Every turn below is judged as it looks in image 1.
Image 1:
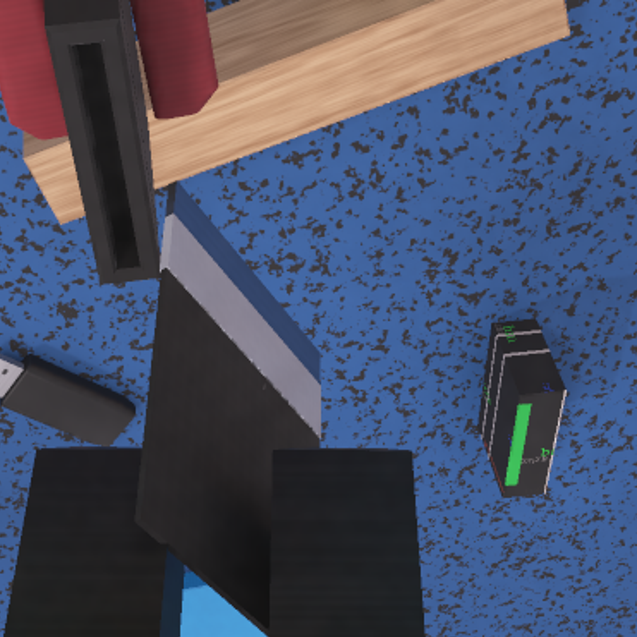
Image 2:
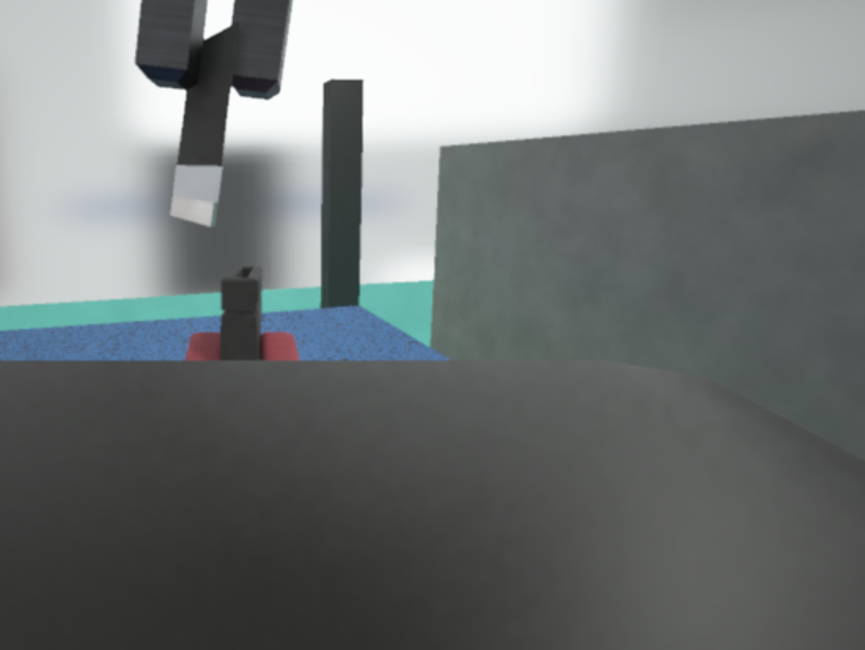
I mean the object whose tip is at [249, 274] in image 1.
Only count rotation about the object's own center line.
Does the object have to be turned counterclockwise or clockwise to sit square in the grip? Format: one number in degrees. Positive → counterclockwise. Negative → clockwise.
-32
